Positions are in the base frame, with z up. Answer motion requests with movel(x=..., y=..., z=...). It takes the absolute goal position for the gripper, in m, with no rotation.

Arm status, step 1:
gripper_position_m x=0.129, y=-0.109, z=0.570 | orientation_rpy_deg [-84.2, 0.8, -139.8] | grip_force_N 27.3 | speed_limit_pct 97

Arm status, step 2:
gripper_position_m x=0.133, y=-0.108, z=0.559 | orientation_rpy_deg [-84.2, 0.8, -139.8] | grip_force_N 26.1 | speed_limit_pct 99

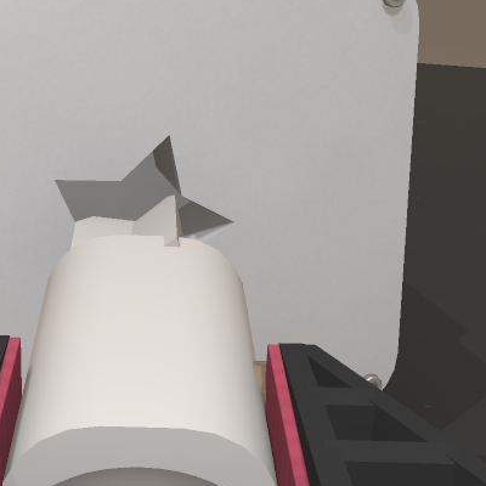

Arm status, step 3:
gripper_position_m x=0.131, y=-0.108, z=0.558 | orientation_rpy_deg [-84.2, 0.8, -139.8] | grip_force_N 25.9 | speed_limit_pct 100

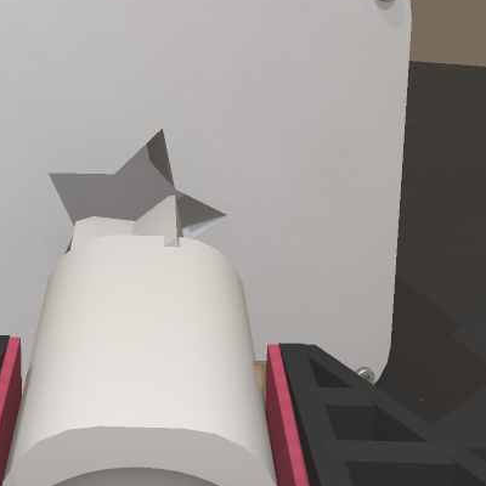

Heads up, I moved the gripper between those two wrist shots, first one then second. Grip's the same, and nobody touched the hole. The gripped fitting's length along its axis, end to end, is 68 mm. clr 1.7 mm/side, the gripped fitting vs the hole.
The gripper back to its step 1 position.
movel(x=0.129, y=-0.109, z=0.570)
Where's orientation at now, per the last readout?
[-84.2, 0.8, -139.8]
